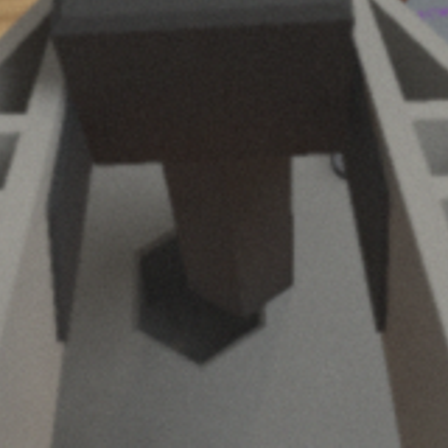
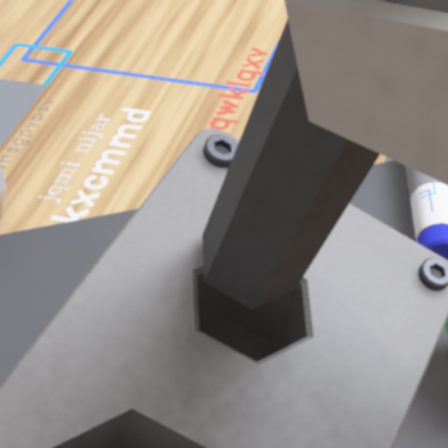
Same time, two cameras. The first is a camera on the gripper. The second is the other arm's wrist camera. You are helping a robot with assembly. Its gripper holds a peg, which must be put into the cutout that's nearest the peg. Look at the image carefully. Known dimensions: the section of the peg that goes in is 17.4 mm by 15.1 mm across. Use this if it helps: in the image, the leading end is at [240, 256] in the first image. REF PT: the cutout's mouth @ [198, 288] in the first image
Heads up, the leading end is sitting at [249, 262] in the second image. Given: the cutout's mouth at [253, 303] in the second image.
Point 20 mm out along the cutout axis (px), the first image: [194, 233]
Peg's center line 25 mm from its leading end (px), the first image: [233, 191]
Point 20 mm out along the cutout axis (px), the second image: [286, 234]
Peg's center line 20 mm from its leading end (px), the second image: [282, 195]
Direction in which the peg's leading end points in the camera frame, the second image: [-0.40, 0.40, 0.83]
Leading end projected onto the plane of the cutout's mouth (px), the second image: [248, 264]
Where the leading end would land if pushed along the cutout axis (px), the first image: [240, 258]
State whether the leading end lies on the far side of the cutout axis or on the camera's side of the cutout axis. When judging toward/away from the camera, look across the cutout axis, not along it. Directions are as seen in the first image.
Far side
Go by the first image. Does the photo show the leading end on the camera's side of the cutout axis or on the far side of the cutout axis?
Far side
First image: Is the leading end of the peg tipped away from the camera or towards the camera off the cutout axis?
Away
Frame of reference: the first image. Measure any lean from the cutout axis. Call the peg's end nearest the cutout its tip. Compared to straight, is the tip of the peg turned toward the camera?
No
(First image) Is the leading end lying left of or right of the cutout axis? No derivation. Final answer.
Right
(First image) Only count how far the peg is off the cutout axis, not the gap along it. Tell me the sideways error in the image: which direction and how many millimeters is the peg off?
Right, 6 mm
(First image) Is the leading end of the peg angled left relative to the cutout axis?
No
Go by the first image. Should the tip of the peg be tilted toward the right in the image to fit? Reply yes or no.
no
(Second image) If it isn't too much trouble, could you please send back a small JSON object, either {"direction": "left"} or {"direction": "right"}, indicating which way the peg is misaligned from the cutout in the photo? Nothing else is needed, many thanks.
{"direction": "left"}
